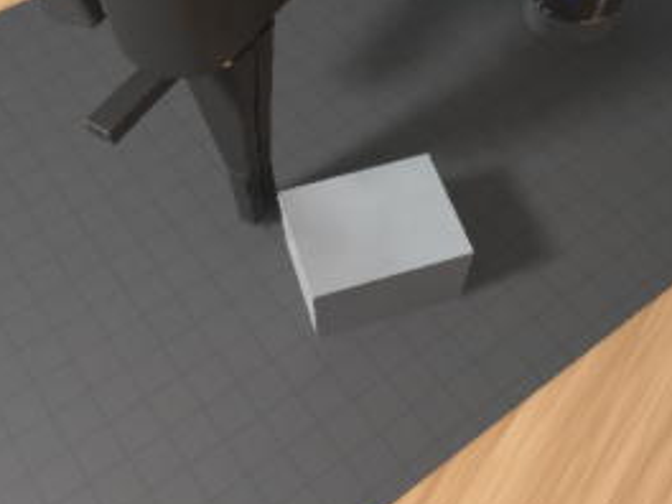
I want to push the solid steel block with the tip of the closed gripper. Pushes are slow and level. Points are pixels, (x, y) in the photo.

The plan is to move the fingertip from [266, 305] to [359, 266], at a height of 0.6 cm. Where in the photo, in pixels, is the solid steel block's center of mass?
[372, 247]

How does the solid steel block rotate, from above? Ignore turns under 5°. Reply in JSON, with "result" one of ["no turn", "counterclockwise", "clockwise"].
{"result": "no turn"}
